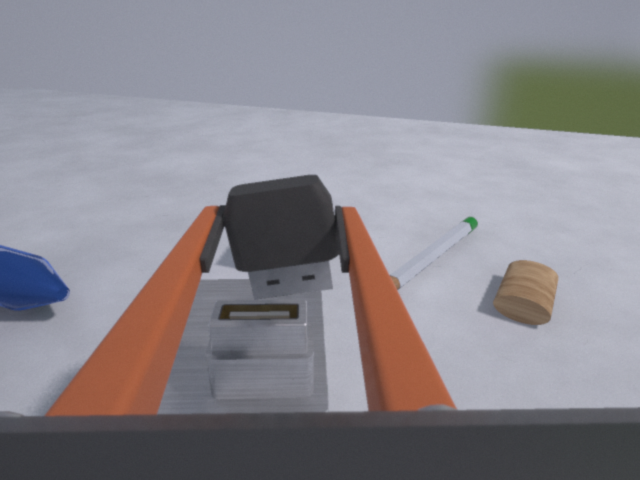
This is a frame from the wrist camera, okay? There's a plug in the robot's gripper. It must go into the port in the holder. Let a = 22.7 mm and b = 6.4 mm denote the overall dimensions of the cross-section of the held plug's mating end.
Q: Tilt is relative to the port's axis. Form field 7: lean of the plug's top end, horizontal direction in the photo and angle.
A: Left, 8°

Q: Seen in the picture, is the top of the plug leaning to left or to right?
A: left

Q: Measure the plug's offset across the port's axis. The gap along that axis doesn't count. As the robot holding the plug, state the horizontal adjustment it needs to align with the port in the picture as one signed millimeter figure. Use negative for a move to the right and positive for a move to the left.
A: +10.6 mm

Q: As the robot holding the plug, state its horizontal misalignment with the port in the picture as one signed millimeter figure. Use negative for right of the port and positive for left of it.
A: -10.6 mm

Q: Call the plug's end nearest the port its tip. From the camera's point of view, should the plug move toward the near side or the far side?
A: Toward the far side.

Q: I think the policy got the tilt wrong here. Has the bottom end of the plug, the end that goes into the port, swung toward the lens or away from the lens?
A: toward
